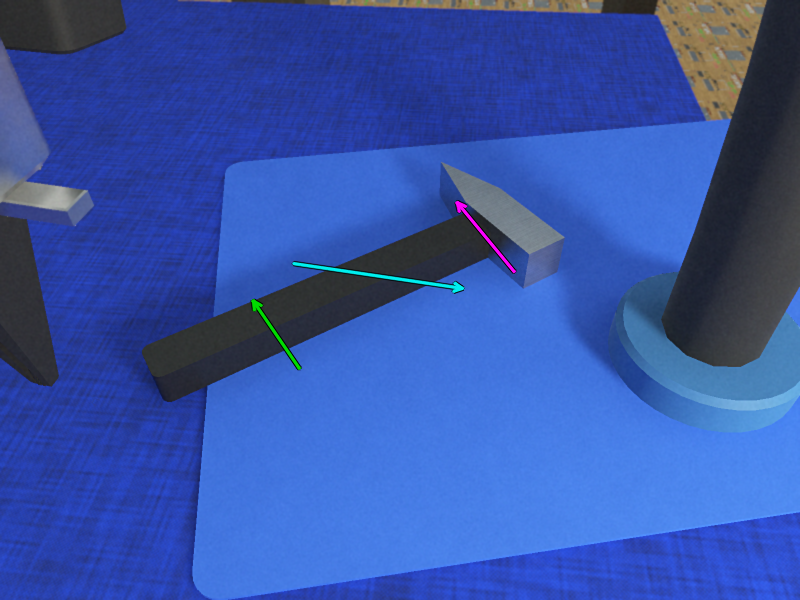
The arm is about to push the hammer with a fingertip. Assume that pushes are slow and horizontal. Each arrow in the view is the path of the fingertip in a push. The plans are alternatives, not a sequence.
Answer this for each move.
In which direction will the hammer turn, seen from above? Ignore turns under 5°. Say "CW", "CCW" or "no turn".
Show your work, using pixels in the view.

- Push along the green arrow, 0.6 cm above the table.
Center of mass: (480, 233)
Path: (299, 368) to (253, 301)
Looking along the push, its line passes 13.3 cm left of the center of mass.
Pushing on the left turns it clockwise.
Answer: CW

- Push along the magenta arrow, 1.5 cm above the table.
Center of mass: (480, 233)
Path: (514, 271) to (457, 202)
Looking along the push, its line passes 0.1 cm left of the center of mass.
The fingertip meets that side 80° from head-on, so it slides along it, and the force ends up left of the center of mass.
That turns it clockwise.
Answer: CW
